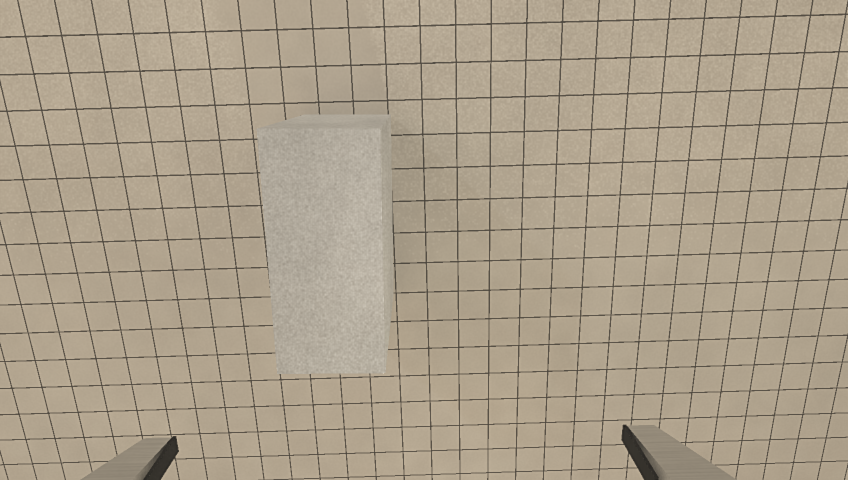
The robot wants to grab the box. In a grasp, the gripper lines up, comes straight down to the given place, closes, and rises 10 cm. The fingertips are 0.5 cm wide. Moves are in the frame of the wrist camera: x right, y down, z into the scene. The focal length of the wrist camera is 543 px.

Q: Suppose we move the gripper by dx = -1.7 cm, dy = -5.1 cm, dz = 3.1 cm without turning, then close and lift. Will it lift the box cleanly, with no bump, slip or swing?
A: Yes

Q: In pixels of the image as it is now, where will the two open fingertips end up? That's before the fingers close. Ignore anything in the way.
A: (167, 234) and (527, 226)
